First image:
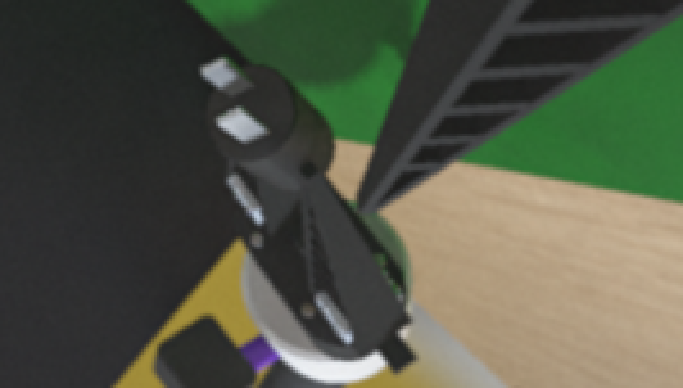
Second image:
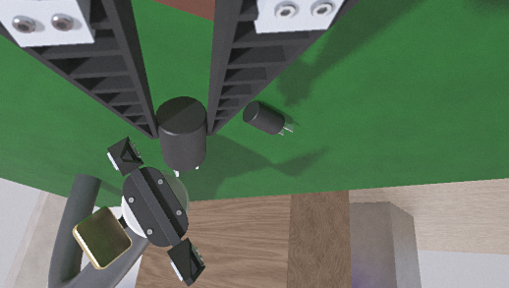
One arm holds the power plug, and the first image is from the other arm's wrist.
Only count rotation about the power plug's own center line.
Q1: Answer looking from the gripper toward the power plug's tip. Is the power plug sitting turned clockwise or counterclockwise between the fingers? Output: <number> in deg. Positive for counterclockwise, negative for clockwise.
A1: +19
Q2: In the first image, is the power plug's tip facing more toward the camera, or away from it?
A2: Toward
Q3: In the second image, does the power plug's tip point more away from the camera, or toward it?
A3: Away
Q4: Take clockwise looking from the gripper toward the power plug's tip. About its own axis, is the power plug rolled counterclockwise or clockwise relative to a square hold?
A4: Counterclockwise
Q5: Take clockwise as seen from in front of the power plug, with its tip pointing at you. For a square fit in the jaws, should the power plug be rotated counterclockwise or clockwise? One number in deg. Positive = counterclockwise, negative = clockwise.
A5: +19
